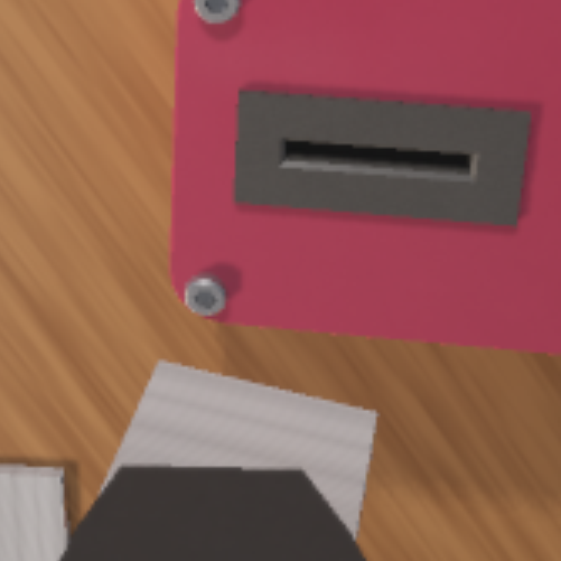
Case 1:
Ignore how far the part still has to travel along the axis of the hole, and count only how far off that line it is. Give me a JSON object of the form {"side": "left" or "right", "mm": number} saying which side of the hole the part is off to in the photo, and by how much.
{"side": "left", "mm": 14.3}

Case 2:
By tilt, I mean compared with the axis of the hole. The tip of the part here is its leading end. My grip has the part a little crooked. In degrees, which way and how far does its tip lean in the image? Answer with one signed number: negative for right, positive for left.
-11°

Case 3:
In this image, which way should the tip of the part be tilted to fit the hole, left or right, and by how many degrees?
Left, 11 degrees

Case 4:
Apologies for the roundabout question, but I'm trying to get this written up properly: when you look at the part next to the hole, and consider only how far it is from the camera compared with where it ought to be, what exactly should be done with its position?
Move it closer to the camera
